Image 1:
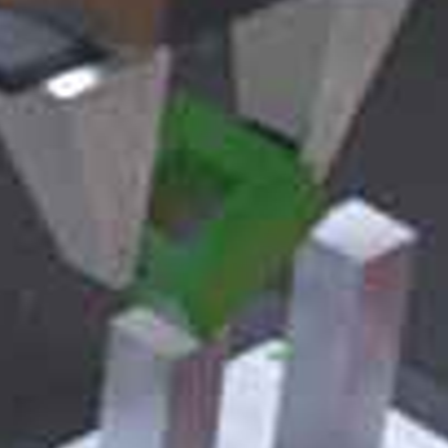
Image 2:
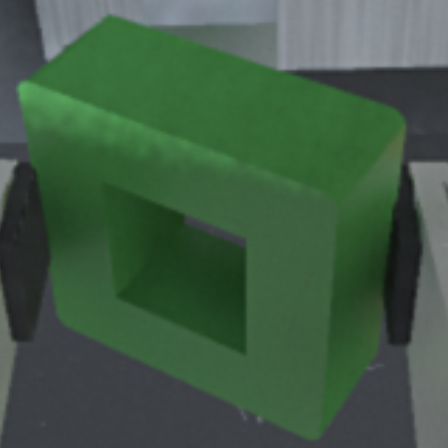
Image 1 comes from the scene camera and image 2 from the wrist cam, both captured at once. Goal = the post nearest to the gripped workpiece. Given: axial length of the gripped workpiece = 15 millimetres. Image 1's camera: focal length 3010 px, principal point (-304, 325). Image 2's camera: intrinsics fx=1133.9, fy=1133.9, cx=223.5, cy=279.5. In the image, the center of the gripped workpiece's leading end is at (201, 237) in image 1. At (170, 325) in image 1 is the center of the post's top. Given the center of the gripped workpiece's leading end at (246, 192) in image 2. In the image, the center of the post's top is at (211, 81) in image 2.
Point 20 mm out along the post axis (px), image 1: (179, 242)
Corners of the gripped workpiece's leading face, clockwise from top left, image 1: (198, 132), (334, 212), (204, 348), (73, 262)
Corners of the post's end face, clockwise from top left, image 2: (139, 26), (276, 22), (278, 132), (151, 134)
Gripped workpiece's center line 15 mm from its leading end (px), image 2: (176, 269)
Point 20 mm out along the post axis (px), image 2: (205, 182)
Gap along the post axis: 20.0 mm
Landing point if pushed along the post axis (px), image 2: (247, 90)
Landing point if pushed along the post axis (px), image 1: (192, 320)
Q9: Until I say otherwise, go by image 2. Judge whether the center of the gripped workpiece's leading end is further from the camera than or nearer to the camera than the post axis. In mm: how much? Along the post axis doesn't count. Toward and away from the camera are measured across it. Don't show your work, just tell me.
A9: Further, 1.3 mm
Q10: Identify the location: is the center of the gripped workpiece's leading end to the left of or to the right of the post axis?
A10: Right
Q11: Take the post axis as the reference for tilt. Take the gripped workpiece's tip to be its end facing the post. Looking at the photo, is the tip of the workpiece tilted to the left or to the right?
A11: To the right.
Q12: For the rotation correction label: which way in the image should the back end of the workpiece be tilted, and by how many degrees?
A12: Right, 29.8°
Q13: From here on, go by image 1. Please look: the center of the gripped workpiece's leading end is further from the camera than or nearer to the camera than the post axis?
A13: Further
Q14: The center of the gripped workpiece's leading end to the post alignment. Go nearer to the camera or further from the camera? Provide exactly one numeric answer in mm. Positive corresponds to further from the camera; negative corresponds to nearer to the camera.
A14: -2.4
